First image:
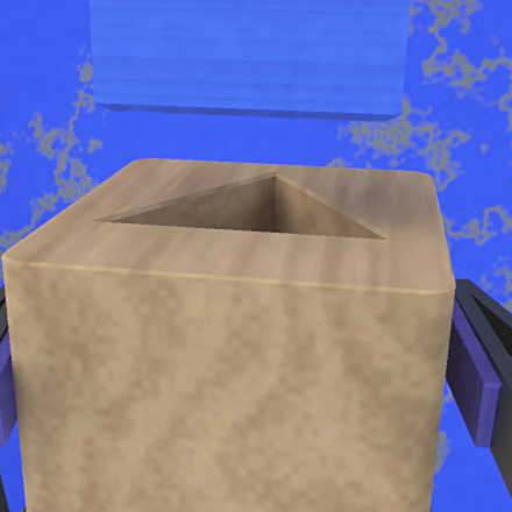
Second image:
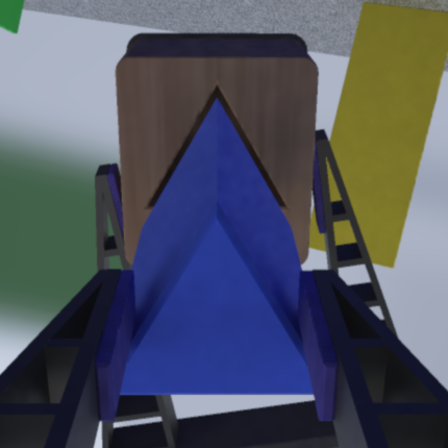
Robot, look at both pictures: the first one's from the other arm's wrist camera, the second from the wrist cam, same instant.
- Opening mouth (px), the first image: (254,207)
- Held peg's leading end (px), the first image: (256,105)
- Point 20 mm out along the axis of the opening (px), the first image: (257,70)
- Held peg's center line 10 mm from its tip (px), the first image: (258,32)
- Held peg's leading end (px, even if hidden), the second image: (216,184)
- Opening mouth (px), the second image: (217,168)
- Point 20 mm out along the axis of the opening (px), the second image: (216,190)
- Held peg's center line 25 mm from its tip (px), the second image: (216,217)
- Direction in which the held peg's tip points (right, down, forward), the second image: [-0.01, -0.40, 0.92]
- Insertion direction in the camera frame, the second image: [-0.01, -0.40, 0.92]
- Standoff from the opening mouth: 15.2 mm
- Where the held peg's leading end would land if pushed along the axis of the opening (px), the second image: (217,168)
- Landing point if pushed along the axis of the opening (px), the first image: (254,207)
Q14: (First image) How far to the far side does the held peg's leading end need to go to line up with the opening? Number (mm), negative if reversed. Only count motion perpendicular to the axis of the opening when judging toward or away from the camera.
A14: 0.0
